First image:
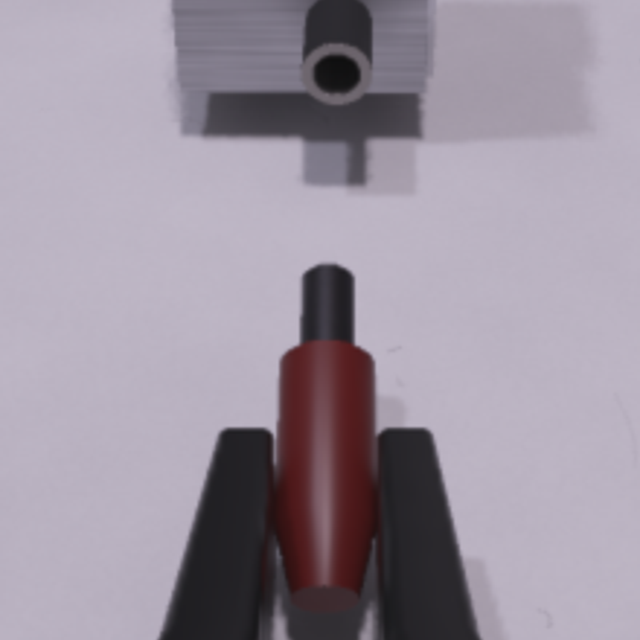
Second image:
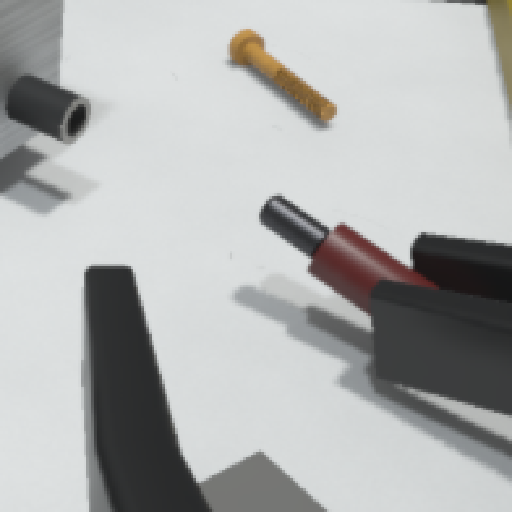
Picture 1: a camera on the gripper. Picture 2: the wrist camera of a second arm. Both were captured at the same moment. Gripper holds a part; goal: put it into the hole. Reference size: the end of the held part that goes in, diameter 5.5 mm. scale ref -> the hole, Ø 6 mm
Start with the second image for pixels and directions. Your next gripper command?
Swing the part's tail end 12° toward the top of the picture and 10° to the near side, pivoting on its tip. Shift the part 1 mm toward the top of the picture. Then guide it straight in.

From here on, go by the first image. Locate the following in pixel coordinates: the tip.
(328, 273)

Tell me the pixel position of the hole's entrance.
(336, 74)

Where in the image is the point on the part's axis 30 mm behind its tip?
(325, 546)

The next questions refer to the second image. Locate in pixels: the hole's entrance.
(76, 120)

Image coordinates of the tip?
(265, 205)

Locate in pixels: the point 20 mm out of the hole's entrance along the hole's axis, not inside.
(175, 163)

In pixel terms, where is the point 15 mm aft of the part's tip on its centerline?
(346, 262)

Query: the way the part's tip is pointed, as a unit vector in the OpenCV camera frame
[-0.76, -0.55, 0.35]

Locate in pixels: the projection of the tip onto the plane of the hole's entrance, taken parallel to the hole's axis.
(76, 123)

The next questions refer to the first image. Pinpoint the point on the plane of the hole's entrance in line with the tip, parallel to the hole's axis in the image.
(336, 78)

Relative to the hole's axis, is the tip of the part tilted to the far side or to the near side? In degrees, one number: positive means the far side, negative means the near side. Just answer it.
-15

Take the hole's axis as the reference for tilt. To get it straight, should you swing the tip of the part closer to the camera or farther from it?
farther
